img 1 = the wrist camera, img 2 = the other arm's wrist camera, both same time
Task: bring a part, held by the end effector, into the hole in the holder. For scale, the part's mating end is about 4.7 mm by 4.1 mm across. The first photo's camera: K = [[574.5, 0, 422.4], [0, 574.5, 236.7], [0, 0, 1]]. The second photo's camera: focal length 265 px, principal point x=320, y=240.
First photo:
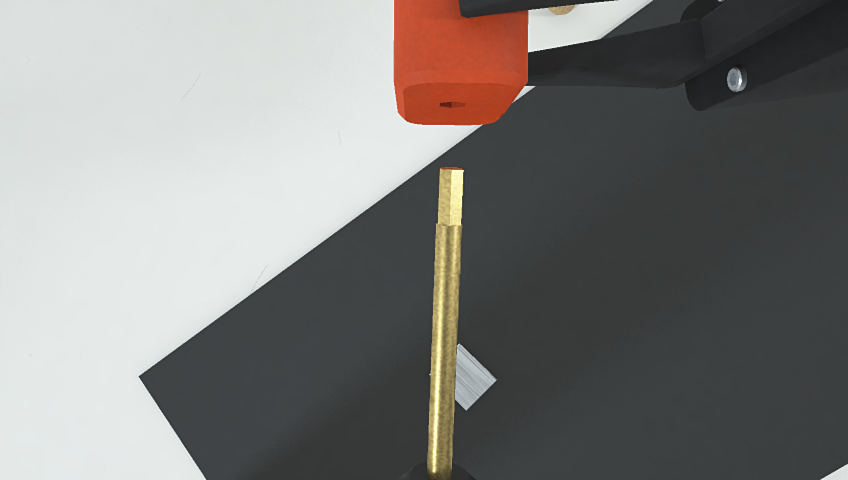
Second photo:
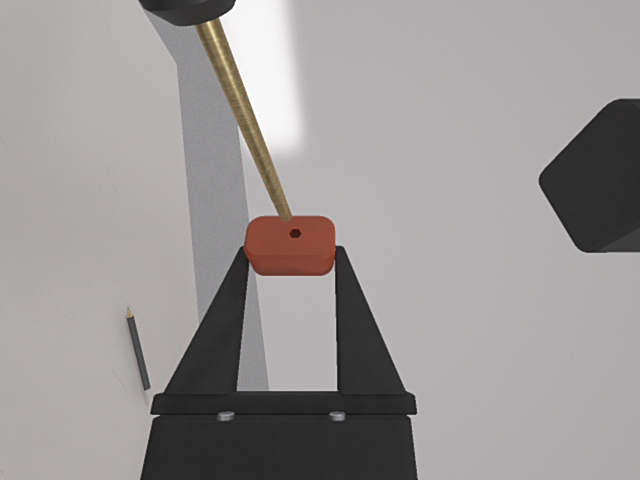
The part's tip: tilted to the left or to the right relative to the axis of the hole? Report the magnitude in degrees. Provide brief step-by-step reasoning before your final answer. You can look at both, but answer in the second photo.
Tip at x=286, y=217
50 mm back along its center line: x=224, y=66
If it were straight, that would be at x=258, y=66
The difference has a component of 34.4 px to the left
At about 5.08 px/mm, that's 34.4 / 5.08 = 6.8 mm
Its tail end leans asin(6.8 / 50) = 8° that way, so its tip points to the right
Final answer: Right, 8°

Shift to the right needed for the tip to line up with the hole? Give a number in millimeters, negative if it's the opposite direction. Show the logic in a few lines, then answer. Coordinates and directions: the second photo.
Tip at x=286, y=217, hole at x=295, y=233
Gap along the axis ≈ 10.5 mm
Pushed straight in, it lands at x=289, y=233
Its miss has a component of 6.1 px to the left
Scale that way ≈ 2.56 px/mm
Offset = 6.1 / 2.56 = 2.4 mm
Final answer: +2.4

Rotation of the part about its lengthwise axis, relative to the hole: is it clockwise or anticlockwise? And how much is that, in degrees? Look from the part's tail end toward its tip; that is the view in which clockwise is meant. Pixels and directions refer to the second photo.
Anticlockwise, 2°

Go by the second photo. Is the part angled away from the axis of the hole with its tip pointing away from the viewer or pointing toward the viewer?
Toward
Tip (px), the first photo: x=451, y=167
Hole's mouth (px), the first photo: x=452, y=104
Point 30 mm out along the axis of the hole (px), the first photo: x=451, y=279
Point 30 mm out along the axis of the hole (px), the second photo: x=287, y=178
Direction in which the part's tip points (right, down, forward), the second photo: [0.14, 0.54, 0.83]
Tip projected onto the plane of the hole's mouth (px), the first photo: x=451, y=107

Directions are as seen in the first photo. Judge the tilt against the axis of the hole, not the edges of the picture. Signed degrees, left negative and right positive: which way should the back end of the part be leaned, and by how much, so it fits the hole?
+2°
